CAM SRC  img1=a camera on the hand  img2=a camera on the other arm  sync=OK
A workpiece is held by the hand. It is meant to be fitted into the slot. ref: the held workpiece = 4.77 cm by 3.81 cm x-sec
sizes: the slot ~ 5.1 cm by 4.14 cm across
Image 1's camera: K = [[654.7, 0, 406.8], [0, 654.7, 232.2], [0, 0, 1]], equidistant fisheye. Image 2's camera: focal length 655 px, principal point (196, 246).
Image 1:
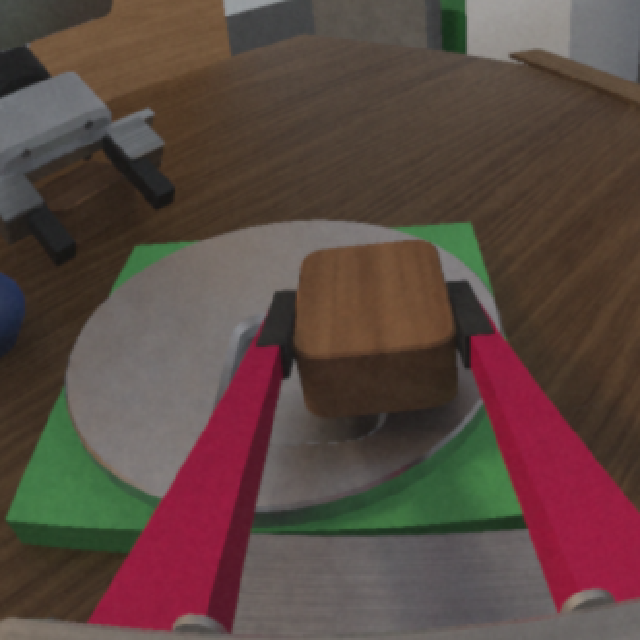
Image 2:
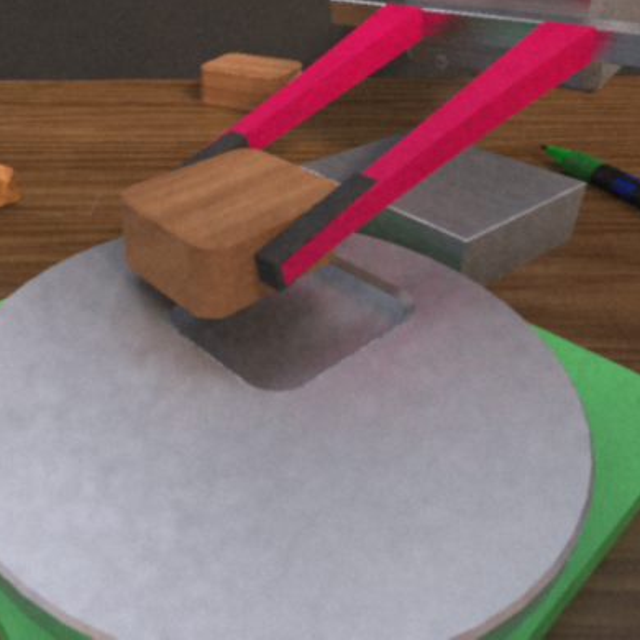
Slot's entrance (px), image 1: (301, 369)
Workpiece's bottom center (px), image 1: (378, 352)
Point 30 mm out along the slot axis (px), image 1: (285, 278)
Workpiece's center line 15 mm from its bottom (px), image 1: (372, 307)
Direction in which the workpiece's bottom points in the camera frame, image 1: [0.07, 0.87, 0.49]
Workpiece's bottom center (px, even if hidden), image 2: (230, 258)
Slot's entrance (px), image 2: (288, 305)
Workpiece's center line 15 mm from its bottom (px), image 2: (231, 208)
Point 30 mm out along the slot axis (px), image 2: (295, 195)
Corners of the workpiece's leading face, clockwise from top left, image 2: (118, 260), (246, 207), (340, 256), (208, 325)
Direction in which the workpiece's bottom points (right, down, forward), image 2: [0.01, 0.85, 0.52]
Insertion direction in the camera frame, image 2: [0.02, 0.87, 0.49]
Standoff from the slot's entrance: 4 mm
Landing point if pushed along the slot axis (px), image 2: (230, 271)
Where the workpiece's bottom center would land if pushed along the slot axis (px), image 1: (379, 364)

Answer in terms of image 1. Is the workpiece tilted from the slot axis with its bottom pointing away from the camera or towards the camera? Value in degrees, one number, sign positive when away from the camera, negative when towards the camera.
-1

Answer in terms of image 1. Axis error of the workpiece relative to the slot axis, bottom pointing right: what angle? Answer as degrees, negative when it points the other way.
2

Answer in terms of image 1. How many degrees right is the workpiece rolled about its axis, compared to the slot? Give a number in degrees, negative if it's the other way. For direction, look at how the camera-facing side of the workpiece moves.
1
